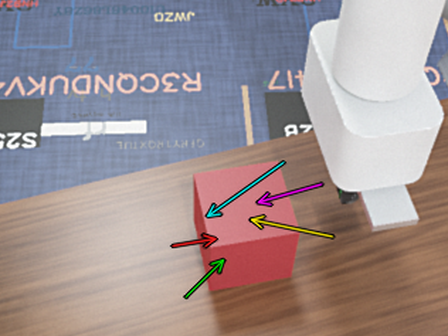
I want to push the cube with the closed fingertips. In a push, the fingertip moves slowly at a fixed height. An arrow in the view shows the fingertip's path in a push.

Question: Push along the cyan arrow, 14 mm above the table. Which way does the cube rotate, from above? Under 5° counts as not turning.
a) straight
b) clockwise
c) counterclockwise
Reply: c
